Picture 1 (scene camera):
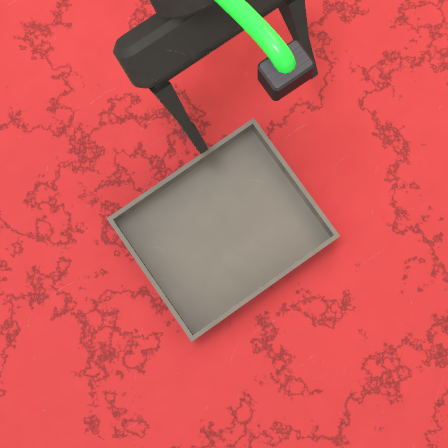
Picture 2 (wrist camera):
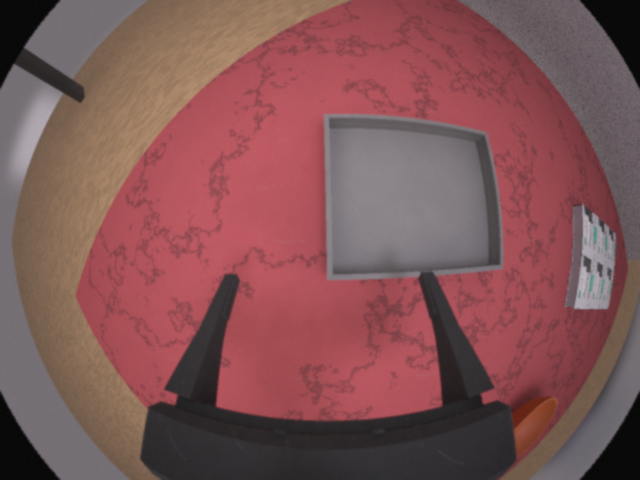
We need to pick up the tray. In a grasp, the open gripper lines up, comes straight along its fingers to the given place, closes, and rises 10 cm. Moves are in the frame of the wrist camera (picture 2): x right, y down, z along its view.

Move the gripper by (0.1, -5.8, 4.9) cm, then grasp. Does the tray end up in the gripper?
Yes

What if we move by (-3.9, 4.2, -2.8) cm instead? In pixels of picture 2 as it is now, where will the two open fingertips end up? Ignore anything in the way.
(169, 349) and (360, 369)

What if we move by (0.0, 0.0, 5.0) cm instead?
(260, 267) and (392, 266)

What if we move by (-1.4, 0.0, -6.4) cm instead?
(147, 300) and (464, 306)

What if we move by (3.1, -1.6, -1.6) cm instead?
(285, 252) and (476, 248)
